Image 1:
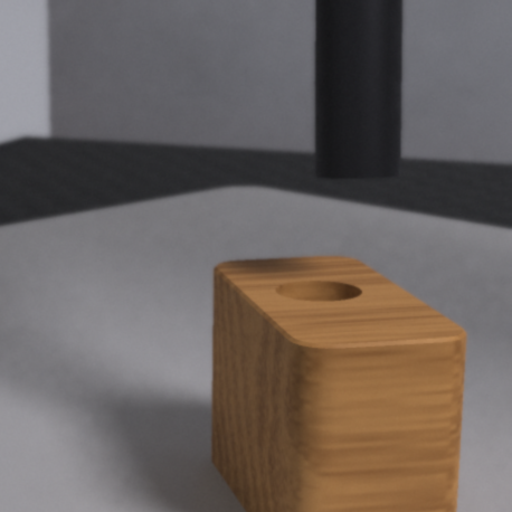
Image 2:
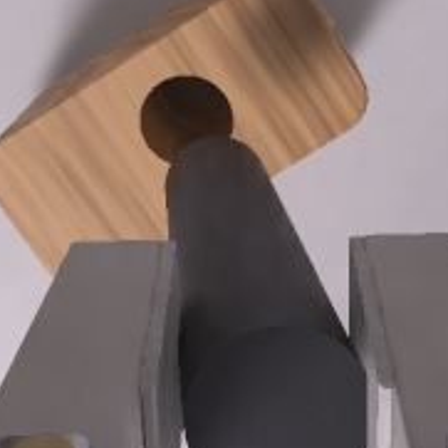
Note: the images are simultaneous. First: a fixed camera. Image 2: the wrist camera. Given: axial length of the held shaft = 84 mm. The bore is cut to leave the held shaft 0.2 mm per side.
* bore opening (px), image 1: (318, 290)
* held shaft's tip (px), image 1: (357, 176)
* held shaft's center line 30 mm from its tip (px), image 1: (358, 21)
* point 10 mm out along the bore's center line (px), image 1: (320, 241)
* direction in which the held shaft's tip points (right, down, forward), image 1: [0.02, 0.99, 0.16]
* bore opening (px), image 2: (186, 121)
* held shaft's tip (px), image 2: (216, 186)
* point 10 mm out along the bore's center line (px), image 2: (183, 134)
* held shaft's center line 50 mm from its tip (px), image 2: (244, 287)
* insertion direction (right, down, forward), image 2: [0.01, -0.25, 0.97]
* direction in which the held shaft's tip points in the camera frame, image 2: [-0.09, -0.20, 0.98]
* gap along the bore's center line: 22 mm
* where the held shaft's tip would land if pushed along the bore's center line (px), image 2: (220, 151)
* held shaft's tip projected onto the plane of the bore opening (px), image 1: (353, 286)
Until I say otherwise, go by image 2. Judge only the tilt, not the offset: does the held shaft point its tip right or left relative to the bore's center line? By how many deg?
left, 6°
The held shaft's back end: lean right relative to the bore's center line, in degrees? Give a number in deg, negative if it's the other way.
6
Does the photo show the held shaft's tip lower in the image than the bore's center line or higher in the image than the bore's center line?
lower
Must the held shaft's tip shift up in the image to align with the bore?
yes
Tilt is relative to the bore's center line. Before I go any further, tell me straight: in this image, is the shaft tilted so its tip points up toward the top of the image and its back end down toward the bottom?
No
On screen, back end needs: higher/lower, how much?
Lower, 3°
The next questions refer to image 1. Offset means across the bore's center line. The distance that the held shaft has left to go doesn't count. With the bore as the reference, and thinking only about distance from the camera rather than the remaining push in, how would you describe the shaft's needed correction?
Closer to the camera
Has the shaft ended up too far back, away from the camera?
Yes
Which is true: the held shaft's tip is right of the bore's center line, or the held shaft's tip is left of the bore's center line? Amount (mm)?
right, 7 mm
